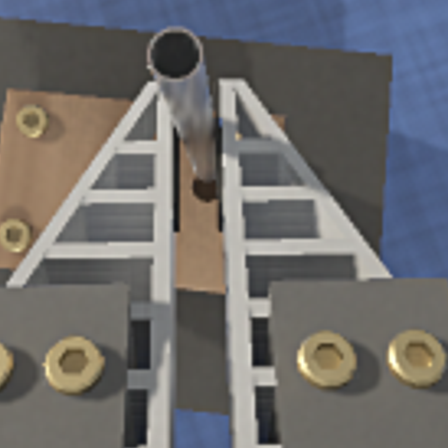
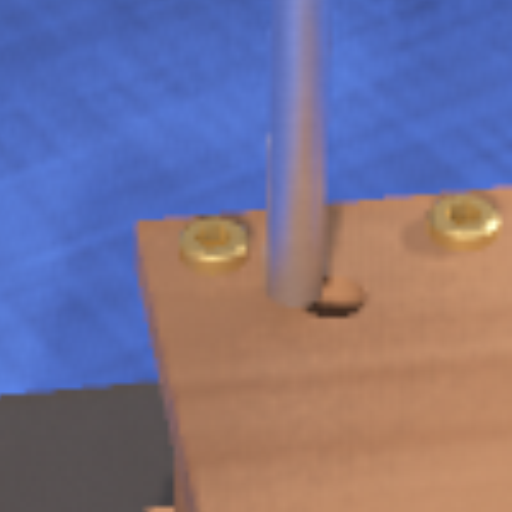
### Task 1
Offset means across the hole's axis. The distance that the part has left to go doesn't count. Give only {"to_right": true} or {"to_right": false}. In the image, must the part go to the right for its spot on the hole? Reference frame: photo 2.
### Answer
{"to_right": true}

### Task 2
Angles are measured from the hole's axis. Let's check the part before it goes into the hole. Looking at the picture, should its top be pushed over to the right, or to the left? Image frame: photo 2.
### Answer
Left

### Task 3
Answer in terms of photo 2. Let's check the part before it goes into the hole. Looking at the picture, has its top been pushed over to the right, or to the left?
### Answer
Right
